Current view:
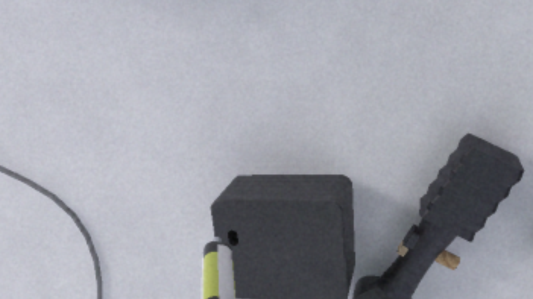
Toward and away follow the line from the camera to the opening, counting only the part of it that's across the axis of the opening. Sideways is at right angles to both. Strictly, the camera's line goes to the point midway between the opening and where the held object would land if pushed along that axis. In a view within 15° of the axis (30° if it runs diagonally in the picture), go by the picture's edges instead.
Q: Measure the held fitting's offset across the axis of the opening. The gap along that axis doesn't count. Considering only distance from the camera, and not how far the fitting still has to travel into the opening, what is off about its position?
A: It is too close to the camera
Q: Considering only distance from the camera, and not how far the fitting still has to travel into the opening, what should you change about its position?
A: Move it farther from the camera
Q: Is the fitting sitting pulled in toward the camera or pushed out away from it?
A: Pulled in toward the camera, 4.3 mm.
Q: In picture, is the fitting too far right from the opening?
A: No
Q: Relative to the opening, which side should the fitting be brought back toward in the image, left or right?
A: Right
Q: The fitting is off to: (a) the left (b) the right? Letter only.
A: a
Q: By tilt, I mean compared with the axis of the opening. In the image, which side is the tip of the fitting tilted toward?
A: Left
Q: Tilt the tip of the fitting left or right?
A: Right
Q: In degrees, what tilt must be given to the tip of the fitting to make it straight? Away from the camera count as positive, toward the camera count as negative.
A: -11.7°
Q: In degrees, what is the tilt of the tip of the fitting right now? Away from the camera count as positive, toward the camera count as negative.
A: +11.7°
